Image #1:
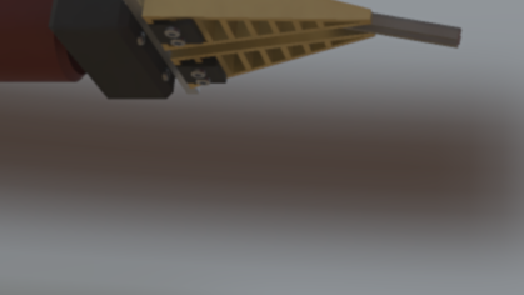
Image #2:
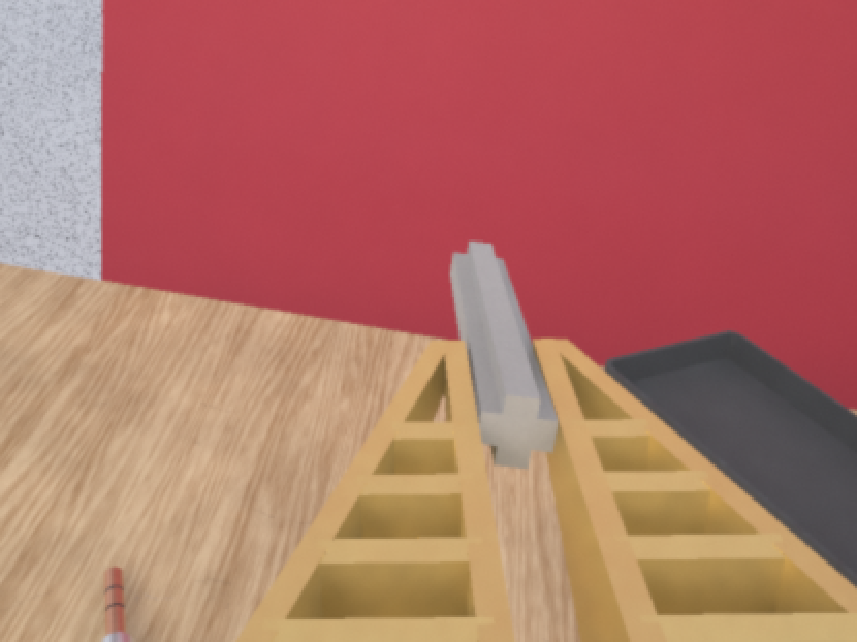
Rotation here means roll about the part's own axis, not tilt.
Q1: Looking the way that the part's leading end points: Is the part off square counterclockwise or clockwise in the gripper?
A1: clockwise

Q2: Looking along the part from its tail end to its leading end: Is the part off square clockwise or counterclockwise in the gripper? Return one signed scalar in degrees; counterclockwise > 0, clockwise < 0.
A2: -8

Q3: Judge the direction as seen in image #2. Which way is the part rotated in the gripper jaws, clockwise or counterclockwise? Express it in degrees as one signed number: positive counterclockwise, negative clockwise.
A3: -8

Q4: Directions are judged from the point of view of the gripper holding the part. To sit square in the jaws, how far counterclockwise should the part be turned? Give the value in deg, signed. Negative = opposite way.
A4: 8

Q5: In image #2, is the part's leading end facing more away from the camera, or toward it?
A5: away
